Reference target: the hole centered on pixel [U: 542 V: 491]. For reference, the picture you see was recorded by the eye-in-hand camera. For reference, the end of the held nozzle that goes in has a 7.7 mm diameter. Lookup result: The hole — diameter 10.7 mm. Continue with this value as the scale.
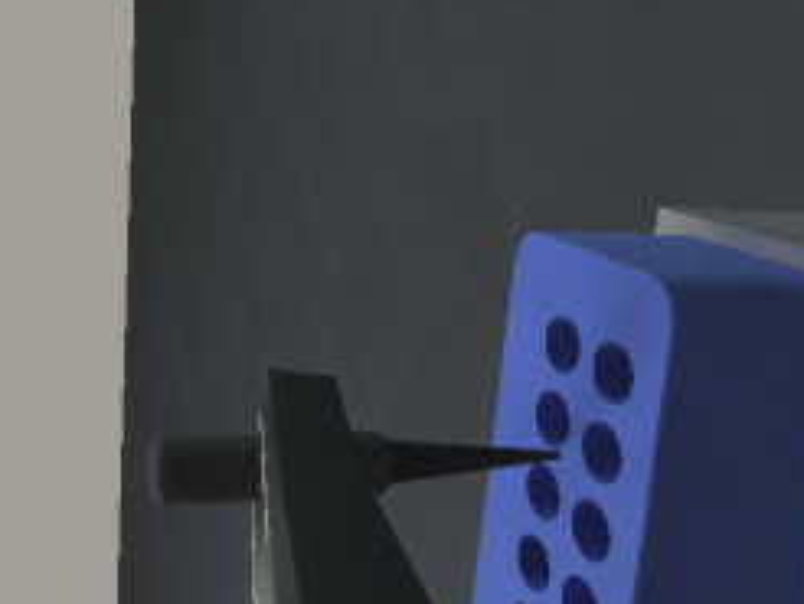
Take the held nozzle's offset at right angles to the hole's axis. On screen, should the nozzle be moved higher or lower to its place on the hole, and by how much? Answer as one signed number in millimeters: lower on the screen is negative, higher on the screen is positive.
-6.3 mm

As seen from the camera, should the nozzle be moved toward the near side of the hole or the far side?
far

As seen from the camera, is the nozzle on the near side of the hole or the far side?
near
